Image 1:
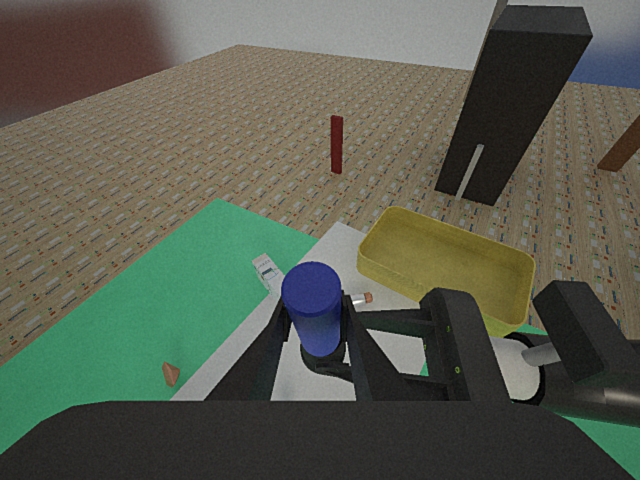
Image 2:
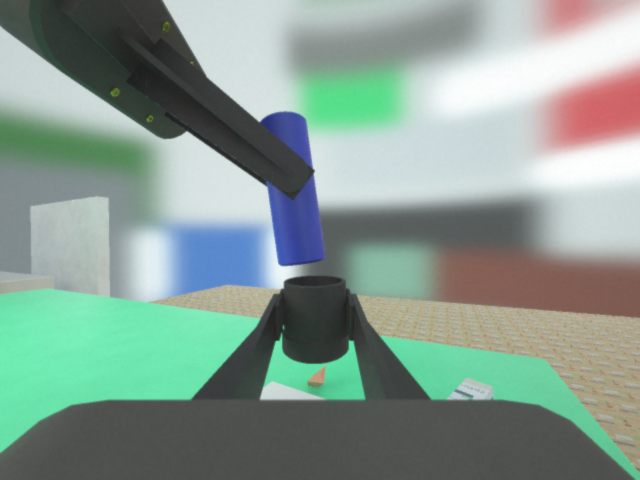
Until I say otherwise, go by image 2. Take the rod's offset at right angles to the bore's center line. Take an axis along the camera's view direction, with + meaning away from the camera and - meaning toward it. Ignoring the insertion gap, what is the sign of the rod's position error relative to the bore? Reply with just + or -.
+

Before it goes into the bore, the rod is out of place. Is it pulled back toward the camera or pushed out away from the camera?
Pushed out

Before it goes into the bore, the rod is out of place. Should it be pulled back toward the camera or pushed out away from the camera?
Pulled back

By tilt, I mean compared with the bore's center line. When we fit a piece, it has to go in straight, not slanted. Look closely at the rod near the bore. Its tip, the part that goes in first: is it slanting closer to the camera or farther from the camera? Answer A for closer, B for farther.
A

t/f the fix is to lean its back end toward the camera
true

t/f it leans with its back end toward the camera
false

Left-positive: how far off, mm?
8 mm

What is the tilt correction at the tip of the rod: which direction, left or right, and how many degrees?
Left, 7°

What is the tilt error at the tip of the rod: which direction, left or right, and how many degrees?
Right, 7°

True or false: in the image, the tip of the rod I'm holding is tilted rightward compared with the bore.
True
